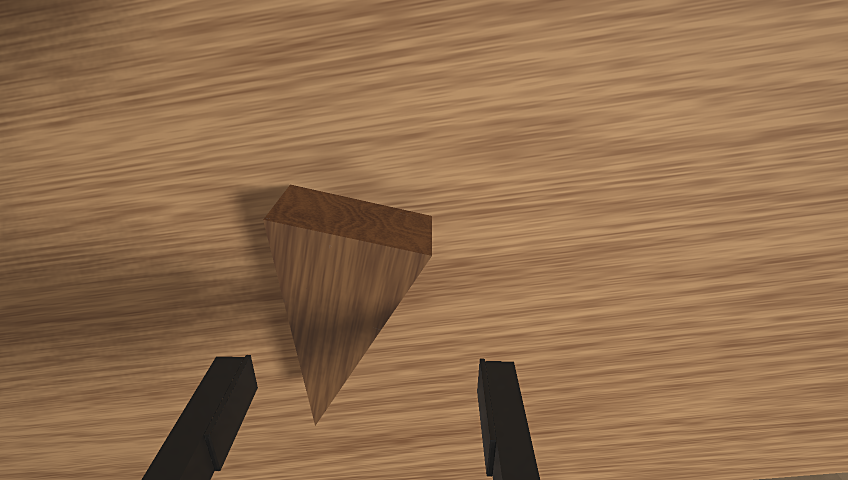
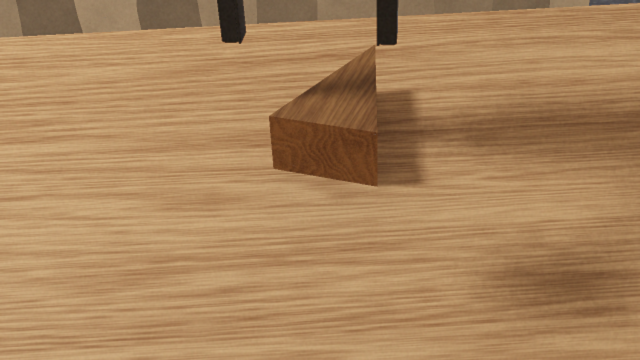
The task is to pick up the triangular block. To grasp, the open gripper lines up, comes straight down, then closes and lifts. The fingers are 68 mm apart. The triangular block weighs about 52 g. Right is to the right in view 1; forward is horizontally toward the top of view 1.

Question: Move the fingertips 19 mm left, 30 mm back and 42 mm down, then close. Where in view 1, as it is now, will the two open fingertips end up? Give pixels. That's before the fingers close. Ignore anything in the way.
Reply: [256, 353] and [420, 356]

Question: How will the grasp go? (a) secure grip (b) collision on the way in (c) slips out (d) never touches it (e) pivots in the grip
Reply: a

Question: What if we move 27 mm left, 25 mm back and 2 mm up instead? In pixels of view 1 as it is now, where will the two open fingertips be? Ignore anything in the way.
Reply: [181, 433] and [389, 437]

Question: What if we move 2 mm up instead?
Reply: [253, 374] and [478, 378]

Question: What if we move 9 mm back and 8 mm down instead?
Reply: [268, 372] and [474, 376]
